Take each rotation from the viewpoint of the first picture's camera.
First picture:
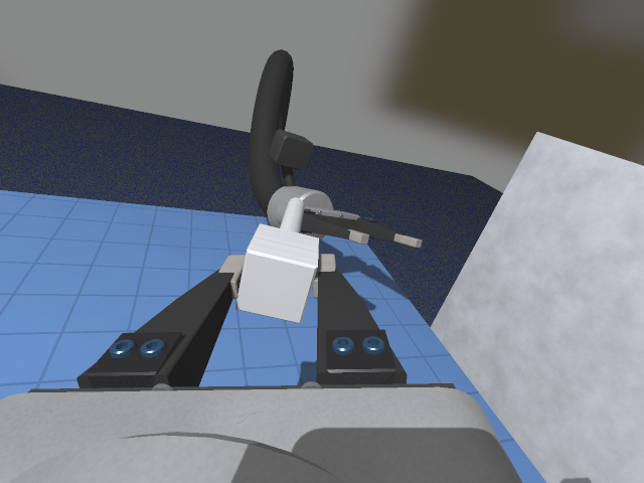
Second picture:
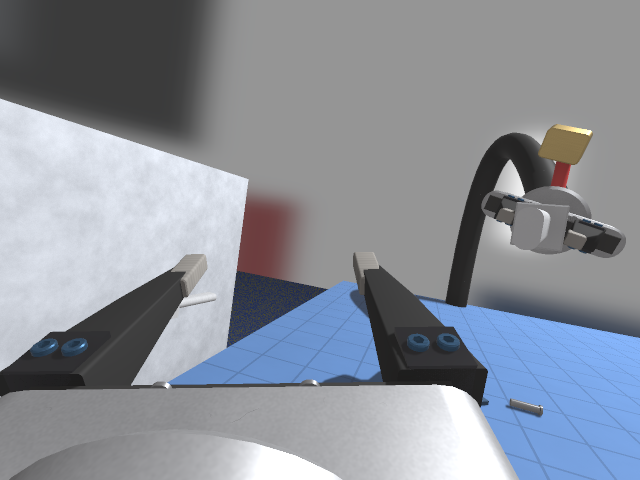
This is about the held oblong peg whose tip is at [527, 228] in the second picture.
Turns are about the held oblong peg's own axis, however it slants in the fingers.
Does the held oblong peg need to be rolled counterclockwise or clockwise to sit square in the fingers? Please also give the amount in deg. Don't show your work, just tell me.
16 degrees counterclockwise
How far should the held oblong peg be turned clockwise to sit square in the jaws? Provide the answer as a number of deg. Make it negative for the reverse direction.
-16
